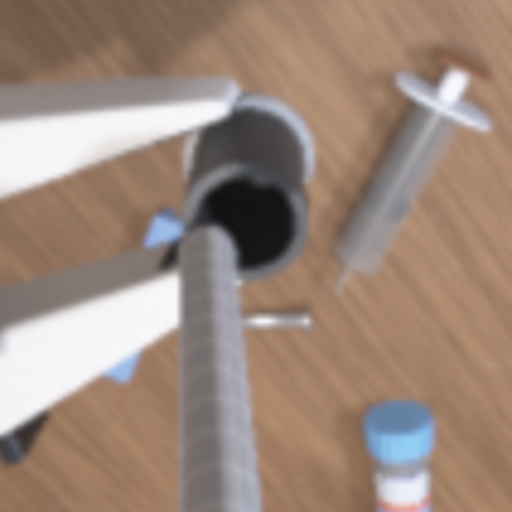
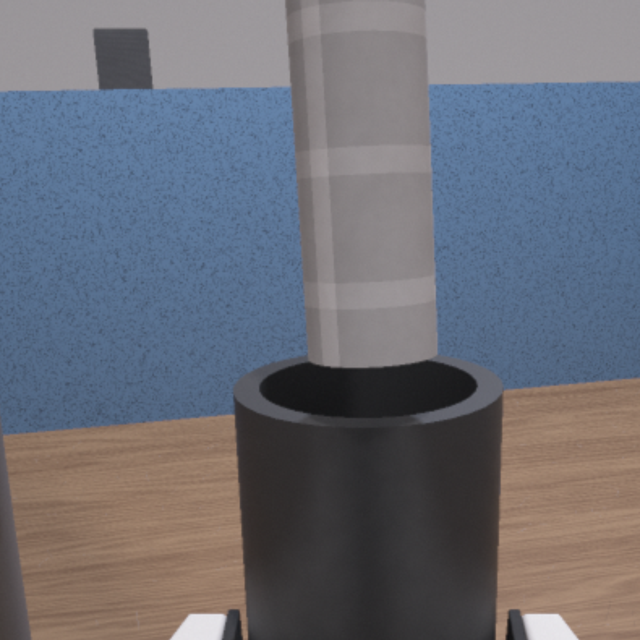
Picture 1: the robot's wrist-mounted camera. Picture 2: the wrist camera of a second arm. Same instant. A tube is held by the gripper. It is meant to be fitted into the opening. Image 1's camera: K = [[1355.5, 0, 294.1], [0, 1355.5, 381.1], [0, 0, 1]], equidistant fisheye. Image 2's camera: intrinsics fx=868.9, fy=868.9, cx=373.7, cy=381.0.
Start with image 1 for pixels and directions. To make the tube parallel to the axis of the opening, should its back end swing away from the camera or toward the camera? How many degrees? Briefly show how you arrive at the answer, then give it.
If it were straight, the tube would be seen about 24° from end-on
It's seen about 20° from end-on
Its back end leans 24 - 20 = 4° toward the camera, so its tip points away from the camera
=> Away, 4°
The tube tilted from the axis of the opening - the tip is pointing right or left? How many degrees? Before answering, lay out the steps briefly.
Tip at (205, 251)
50 mm back along its center line: (212, 380)
If it were straight, that would be at (189, 402)
The difference has a component of 21.0 px right
At about 7.47 px/mm, that's 21.0 / 7.47 = 2.8 mm
Its back end leans asin(2.8 / 50) = 3° that way, so its tip points left
=> Left, 3°
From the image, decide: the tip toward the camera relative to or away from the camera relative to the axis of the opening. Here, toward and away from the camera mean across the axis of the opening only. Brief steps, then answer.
Image 1: tip at (205, 251), opening at (245, 223)
Image 2: tip at (373, 355), opening at (368, 383)
Let g be the gap along the axis, d the offset away from image 1's camera, and s the offset to the right in image 1
s ≈ -6.3 mm
In image 1 it looks 5.0 mm out along the axis: 0.39 g + 0.92 d + 0.03 s = 5.0
In image 2 it looks 2.0 mm out along the axis: 0.96 g - 0.14 d + 0.25 s = 2.0
Solving: g = 4.3 mm, d = 3.8 mm
=> Away
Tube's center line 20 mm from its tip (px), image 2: (358, 59)
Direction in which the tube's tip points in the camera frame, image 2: [0.05, 0.98, 0.20]
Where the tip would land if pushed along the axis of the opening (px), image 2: (373, 411)
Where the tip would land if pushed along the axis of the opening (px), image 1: (206, 241)
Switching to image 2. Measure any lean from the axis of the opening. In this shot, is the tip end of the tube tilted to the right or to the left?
It's tilted to the right.
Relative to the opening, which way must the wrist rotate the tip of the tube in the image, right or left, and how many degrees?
Left, 2 degrees
